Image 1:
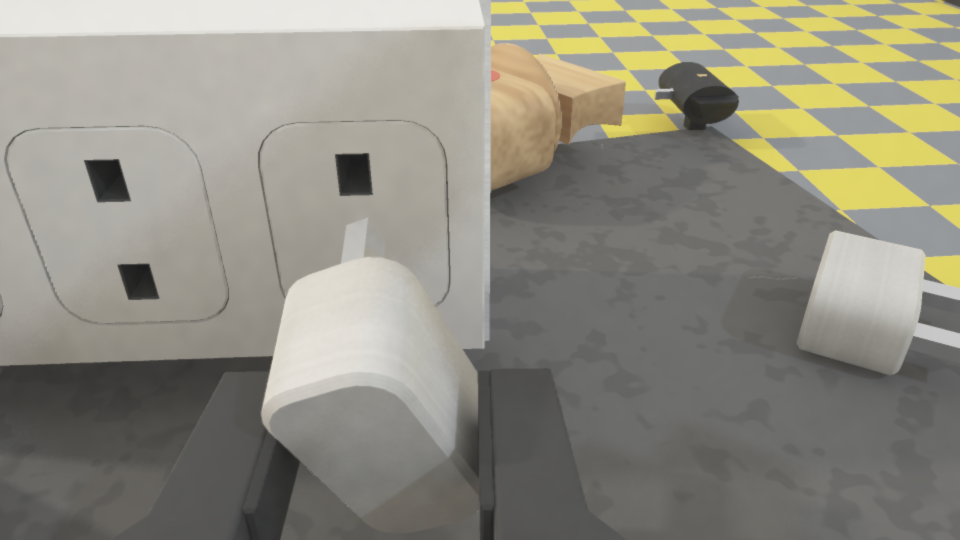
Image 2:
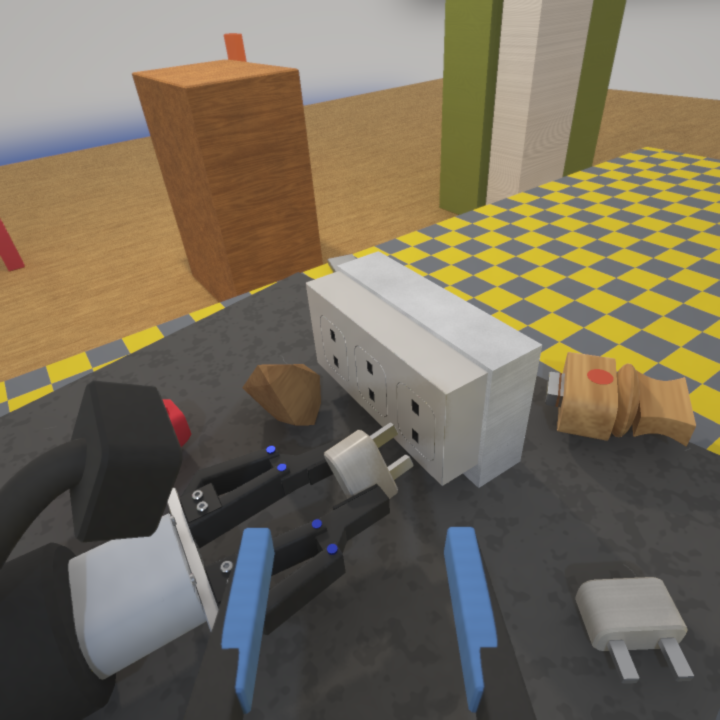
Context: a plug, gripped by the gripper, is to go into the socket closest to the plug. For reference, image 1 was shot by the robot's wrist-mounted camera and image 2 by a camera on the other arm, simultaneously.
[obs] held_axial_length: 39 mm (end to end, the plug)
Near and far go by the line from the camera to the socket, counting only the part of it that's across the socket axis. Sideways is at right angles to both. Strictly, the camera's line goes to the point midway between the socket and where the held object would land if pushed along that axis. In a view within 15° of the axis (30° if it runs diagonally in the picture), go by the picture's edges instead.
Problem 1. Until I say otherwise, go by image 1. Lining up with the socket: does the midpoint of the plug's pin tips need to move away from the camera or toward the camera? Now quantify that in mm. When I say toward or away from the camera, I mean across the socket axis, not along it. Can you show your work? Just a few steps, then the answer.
Image 1: leading end at [395, 276], socket at [359, 227]
Image 2: leading end at [402, 444], socket at [415, 422]
Let g be the gap along the axis, d the offset away from image 1's camera, and s the offset to the right in image 1
s ≈ 7.6 mm
In image 1 it looks 7.5 mm out along the axis: 0.5 g + 0.87 d - 0.05 s = 7.5
In image 2 it looks 11.6 mm out along the axis: 0.9 g + 0.39 d - 0.21 s = 11.6
Solving: g = 14.3 mm, d = 0.8 mm
So: 0.8 mm toward
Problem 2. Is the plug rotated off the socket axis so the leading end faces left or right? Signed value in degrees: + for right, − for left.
-1
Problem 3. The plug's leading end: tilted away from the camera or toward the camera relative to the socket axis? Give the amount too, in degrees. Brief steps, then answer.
Leading end at [395, 276]
30 mm back along its center line: [386, 415]
If it were straight, that would be at [386, 390]
The difference has a component of 27.7 px away from the camera
At about 5.13 px/mm, that's 27.7 / 5.13 = 5.4 mm
Its rear end leans asin(5.4 / 30) = 10° that way, so its leading end points toward the camera
So: 10 deg toward
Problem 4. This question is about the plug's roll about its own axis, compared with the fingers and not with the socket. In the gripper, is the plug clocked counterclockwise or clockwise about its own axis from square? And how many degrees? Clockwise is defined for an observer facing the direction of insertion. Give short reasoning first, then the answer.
Across its leading end, its midline runs from [385, 279] to [405, 272]
Square in the fingers, that would run from [384, 276] to [406, 275]
So it's rolled about 22° counterclockwise
So: 22 deg counterclockwise
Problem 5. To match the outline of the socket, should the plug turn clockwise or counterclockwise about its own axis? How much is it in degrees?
22 deg clockwise
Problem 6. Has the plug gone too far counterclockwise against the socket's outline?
Yes
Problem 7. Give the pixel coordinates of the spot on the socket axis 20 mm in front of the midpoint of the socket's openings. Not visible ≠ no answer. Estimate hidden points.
[349, 284]
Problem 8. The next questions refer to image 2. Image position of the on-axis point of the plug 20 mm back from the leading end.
[372, 464]
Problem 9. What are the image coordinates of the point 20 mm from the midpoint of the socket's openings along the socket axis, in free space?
[386, 437]
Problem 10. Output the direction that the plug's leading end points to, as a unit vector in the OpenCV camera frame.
[0.82, -0.51, 0.28]
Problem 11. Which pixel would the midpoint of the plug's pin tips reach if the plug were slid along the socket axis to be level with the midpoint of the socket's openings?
[423, 432]
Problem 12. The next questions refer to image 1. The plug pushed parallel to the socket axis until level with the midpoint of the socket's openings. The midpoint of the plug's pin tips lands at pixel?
[398, 236]
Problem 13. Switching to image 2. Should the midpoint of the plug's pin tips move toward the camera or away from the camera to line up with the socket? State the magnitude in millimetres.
2.7 mm away
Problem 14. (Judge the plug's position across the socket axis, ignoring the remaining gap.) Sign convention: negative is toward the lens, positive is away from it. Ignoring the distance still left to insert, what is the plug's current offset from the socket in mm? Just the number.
-2.7
